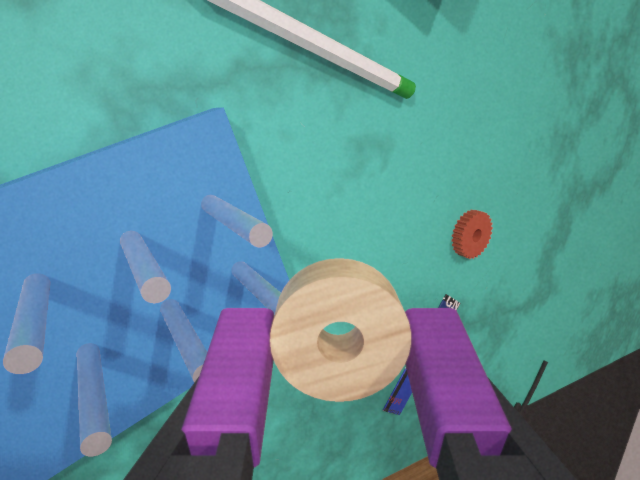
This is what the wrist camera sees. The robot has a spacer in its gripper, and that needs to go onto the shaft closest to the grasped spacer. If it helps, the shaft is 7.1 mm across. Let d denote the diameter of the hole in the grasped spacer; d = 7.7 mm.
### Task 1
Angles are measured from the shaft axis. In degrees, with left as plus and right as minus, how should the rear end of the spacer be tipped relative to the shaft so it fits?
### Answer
-32°
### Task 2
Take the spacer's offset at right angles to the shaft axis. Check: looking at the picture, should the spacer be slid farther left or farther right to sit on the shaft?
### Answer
Farther right
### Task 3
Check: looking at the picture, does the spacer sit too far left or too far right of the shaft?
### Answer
Too far left
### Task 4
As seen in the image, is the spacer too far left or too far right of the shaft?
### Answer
Too far left
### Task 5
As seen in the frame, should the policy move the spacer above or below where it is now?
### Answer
Above
